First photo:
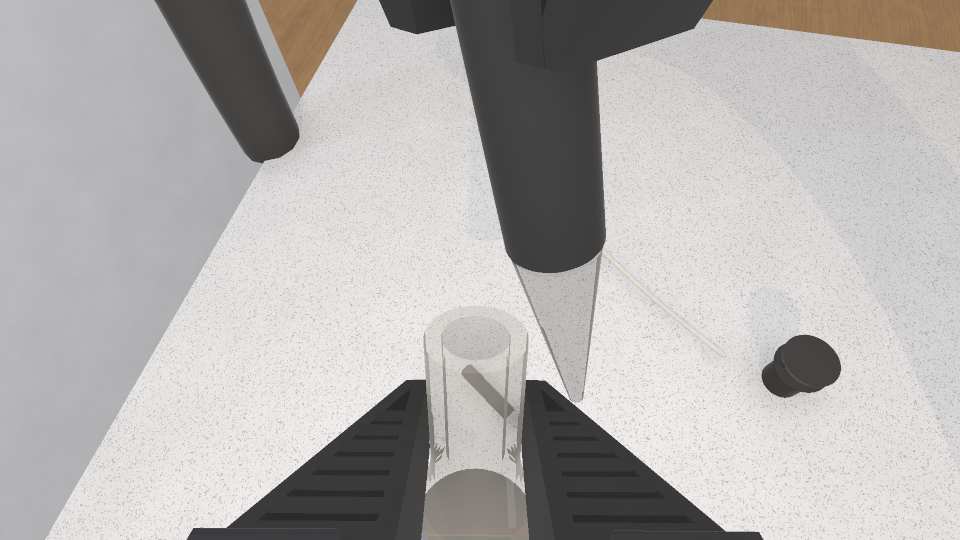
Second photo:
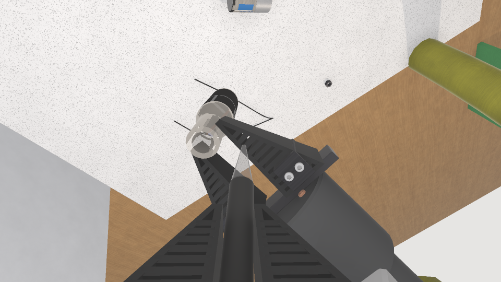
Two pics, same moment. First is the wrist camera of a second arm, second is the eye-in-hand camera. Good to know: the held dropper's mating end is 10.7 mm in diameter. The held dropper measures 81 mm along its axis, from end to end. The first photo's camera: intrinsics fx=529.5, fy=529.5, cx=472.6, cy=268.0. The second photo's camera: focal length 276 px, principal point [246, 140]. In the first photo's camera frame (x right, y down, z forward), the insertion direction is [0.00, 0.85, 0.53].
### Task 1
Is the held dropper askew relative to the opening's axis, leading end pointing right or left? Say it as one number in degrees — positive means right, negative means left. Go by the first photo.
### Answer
11

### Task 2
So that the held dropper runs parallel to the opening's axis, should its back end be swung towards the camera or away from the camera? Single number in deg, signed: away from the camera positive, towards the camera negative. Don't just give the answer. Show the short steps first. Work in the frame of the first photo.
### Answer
If it were straight, the held dropper would be seen about 45° from end-on
It's seen about 33° from end-on
Its back end leans 45 - 33 = 12° towards the camera, so its leading end points away from the camera
Final answer: 12

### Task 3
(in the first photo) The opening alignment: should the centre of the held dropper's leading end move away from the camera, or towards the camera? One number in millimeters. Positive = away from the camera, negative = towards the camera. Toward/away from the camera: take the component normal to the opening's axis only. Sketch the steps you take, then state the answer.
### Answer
The first photo: leading end at [576, 396], opening at [475, 336]
The second photo: leading end at [243, 146], opening at [202, 142]
Let g be the gap along the axis, d the offset away from the first photo's camera, and s the offset to the right in the first photo
s ≈ 17.3 mm
In the first photo it looks -9.0 mm out along the axis: 0.77 g + 0.63 d - 0.07 s = -9.0
In the second photo it looks 20.9 mm across the axis (right is positive): -0.94 d + 0.35 s = 20.9
Solving: g = 2.8 mm, d = -15.8 mm
Final answer: 15.8

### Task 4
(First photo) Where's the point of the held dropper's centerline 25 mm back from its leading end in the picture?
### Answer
[560, 281]

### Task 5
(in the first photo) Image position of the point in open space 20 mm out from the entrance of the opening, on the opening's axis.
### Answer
[476, 242]

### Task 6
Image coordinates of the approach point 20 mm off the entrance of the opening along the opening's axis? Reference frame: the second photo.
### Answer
[196, 155]

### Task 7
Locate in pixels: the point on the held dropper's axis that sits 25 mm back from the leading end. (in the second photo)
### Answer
[242, 175]

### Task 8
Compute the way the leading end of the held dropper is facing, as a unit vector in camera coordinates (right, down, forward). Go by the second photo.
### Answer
[0.02, -0.55, 0.83]

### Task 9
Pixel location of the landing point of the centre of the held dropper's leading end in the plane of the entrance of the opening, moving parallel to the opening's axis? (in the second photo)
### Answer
[244, 144]

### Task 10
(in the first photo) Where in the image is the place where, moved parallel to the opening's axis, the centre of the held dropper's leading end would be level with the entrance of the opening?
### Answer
[574, 410]

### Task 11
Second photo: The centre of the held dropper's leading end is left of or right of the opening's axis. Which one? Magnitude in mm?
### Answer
22.6 mm right

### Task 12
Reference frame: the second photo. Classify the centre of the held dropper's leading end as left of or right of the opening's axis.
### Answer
right

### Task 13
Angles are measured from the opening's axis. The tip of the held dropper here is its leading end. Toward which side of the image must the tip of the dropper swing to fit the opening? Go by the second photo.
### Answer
Right

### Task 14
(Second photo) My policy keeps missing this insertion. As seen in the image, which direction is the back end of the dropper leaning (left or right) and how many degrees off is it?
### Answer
Right, 4 degrees
